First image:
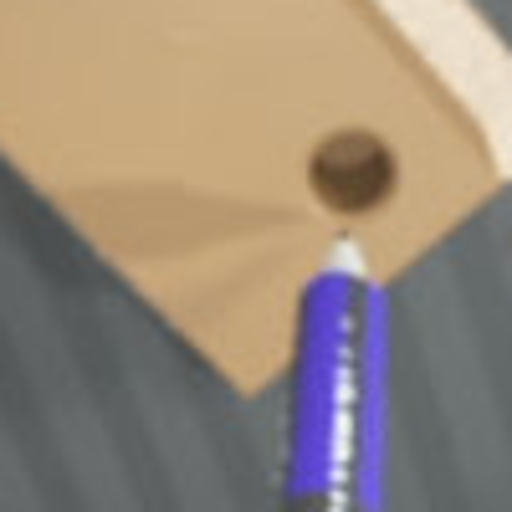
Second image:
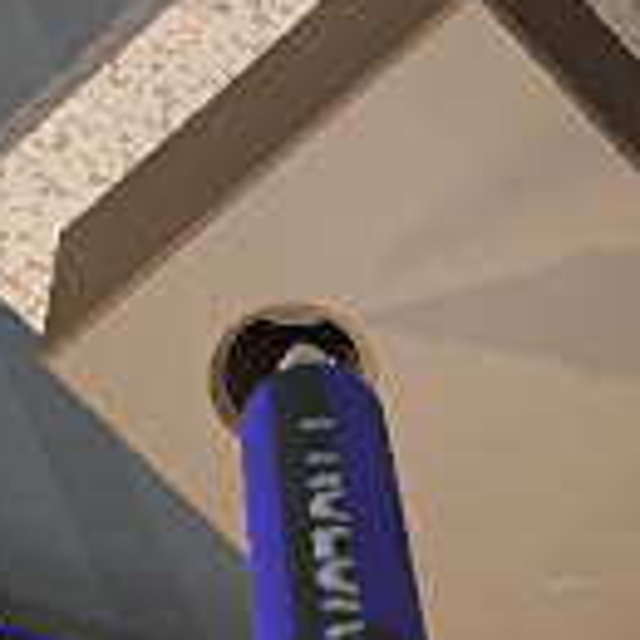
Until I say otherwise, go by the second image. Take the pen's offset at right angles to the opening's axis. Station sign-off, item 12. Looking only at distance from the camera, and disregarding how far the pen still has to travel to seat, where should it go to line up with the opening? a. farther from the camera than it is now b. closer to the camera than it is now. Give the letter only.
a

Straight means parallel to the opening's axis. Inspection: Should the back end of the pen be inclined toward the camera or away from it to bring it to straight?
The back end should be inclined 7° away from the camera.

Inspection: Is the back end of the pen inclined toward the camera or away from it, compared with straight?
The back end is inclined 7° toward the camera.

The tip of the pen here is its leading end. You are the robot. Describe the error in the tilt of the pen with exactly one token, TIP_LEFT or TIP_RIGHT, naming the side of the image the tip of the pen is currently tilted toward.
TIP_LEFT
